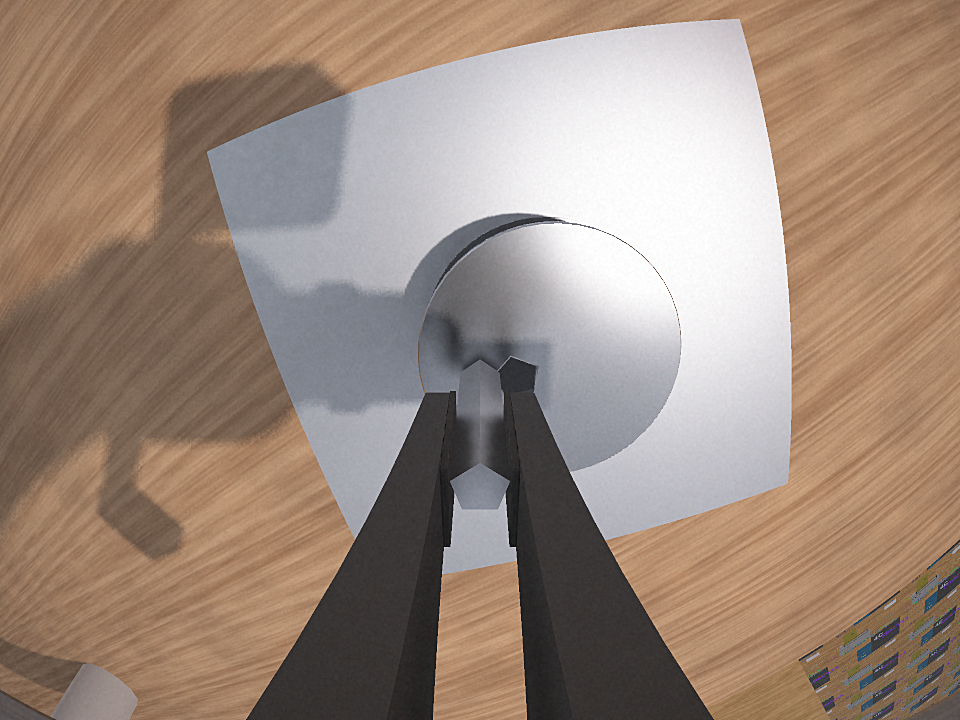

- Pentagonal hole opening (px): x=516, y=378
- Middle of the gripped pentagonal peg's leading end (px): x=480, y=378
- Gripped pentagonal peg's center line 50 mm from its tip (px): x=480, y=480
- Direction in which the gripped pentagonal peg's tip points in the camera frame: [0.00, -0.34, 0.94]
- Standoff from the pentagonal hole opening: 2 mm
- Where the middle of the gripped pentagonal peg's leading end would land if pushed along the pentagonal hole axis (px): x=480, y=375
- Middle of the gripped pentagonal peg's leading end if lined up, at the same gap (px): x=517, y=382
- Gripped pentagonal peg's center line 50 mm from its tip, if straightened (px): x=479, y=480
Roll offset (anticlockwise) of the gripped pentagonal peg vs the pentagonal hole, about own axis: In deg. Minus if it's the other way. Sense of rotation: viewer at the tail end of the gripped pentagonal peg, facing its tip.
-15
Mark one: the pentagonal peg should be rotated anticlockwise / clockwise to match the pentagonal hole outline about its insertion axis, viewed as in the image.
anticlockwise
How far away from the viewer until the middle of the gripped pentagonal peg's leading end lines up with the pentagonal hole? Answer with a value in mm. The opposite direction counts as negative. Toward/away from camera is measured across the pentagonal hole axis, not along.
2
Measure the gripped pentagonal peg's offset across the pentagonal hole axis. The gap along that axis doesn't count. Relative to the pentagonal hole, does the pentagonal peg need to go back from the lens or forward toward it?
Back from the lens, 2 mm.
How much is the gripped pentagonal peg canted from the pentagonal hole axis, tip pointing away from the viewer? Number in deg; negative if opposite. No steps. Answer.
0
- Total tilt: 0 deg
